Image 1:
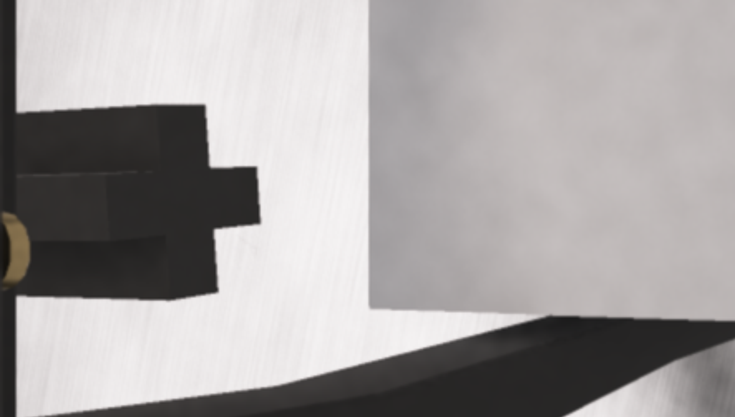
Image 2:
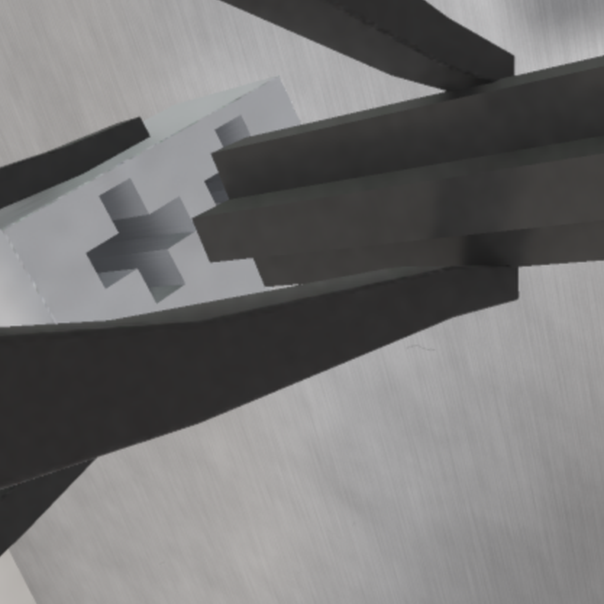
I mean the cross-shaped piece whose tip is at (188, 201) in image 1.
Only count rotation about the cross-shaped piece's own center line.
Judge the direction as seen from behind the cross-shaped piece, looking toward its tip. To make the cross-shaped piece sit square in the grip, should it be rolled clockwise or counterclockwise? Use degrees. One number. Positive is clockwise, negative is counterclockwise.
24
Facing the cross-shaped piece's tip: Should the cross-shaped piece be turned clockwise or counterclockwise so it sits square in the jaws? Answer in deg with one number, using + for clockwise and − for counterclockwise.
-24
